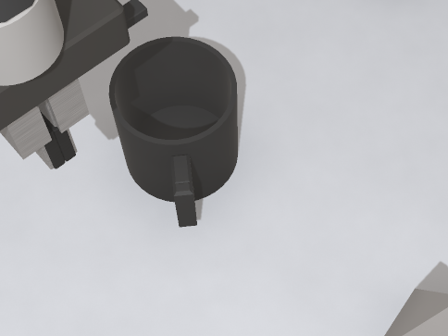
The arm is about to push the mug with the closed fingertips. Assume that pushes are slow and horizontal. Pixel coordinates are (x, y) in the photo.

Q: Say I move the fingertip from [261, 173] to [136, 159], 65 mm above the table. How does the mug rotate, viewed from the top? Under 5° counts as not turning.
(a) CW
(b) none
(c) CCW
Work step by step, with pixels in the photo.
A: In the photo, it goes mostly left.
The center of mass is at [179, 135]. Projected to the push's height, it's at [175, 110].
The push's line passes below the center of mass.
Pushing left, below the center of mass, turns it clockwise.
Answer: a
